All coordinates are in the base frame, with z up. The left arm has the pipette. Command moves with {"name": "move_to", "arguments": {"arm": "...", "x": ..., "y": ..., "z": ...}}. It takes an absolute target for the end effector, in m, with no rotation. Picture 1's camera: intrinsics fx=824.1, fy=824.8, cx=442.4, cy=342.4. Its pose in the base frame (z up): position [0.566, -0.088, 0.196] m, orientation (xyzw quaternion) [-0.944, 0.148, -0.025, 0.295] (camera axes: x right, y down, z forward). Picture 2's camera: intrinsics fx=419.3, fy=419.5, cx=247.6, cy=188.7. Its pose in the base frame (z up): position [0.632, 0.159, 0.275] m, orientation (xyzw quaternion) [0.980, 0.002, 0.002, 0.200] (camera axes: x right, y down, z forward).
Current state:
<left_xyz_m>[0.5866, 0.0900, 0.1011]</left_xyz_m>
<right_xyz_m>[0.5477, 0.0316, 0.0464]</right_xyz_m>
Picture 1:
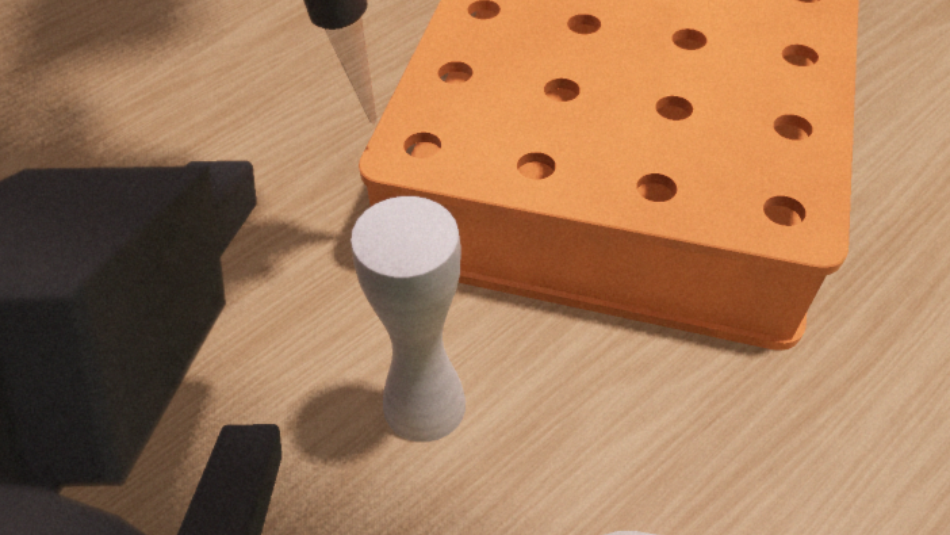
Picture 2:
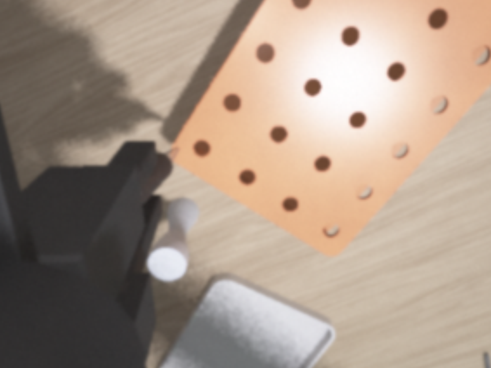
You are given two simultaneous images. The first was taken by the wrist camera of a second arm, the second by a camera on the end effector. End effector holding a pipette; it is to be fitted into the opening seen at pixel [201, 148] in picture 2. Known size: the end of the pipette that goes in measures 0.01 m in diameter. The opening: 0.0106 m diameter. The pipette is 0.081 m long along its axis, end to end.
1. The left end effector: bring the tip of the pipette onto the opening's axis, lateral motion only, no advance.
{"name": "move_to", "arguments": {"arm": "left", "x": 0.5989, "y": 0.0869, "z": 0.1011}}
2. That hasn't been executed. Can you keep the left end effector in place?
{"name": "move_to", "arguments": {"arm": "left", "x": 0.5866, "y": 0.0900, "z": 0.1011}}
